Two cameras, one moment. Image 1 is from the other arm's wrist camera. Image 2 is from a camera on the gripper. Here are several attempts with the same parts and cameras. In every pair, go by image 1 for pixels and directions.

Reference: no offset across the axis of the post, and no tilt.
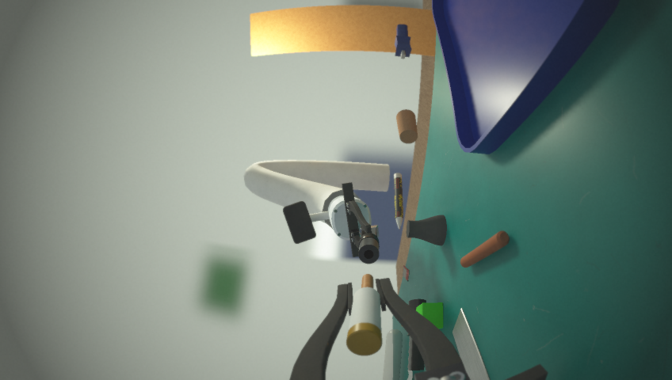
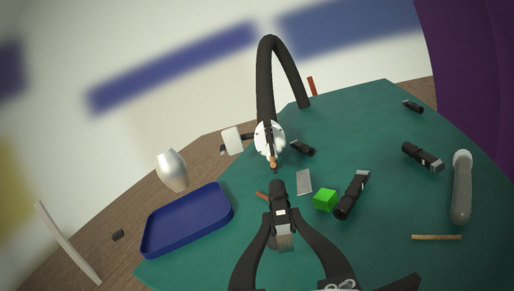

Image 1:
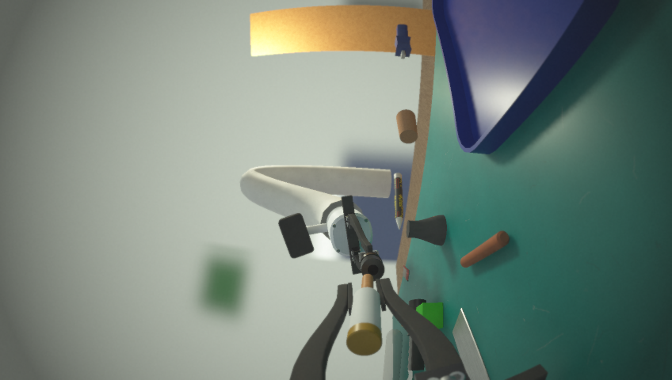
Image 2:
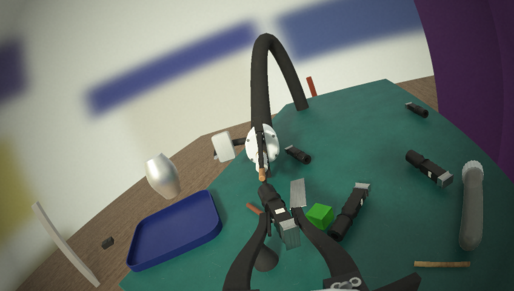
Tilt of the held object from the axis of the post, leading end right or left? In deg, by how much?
Right, 2.9 degrees
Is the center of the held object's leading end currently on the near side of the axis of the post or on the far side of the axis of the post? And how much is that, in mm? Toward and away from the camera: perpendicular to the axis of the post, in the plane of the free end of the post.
Far side, 3 mm
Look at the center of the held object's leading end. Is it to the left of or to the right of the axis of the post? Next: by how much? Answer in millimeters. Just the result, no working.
Right, 4 mm
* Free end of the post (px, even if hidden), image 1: (367, 278)

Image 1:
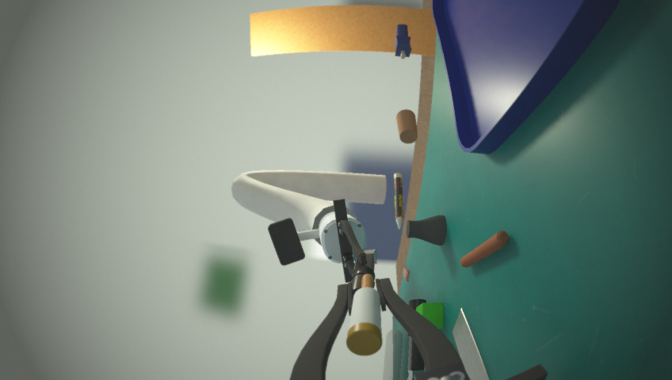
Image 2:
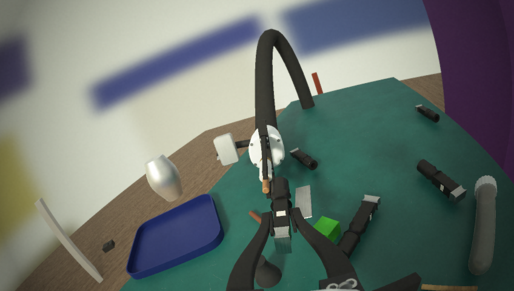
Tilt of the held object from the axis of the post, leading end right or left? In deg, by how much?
Left, 1.5 degrees
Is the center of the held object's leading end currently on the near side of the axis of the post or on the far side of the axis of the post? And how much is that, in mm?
Far side, 17 mm
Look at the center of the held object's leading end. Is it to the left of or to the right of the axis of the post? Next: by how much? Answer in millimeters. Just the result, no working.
Left, 4 mm
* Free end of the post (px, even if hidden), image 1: (367, 278)

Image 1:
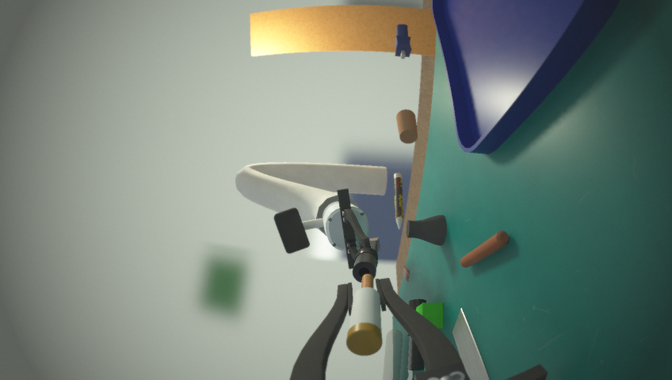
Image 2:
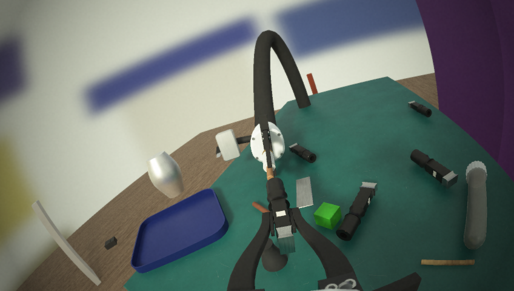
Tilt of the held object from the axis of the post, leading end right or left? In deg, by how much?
Left, 2.6 degrees
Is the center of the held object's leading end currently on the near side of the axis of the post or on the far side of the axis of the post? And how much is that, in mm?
Far side, 4 mm
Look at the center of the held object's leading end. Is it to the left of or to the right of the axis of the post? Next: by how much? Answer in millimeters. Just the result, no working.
Left, 3 mm
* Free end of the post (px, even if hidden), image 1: (367, 278)

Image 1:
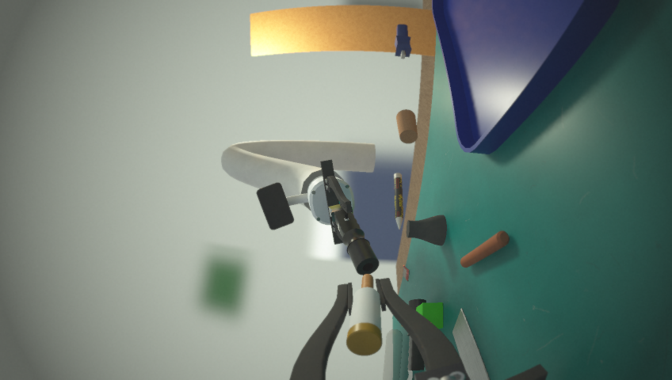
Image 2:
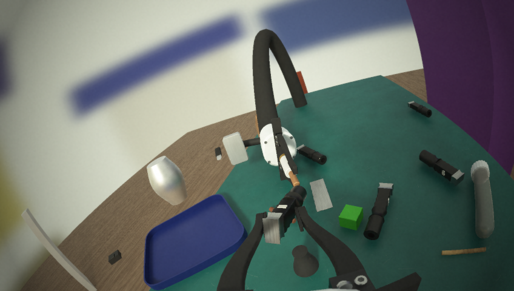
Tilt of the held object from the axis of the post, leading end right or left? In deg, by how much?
Right, 21.5 degrees
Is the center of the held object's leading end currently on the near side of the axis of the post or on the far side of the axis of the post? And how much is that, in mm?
Near side, 2 mm
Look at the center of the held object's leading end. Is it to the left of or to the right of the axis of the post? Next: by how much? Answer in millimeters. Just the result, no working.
0 mm
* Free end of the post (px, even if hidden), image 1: (367, 278)
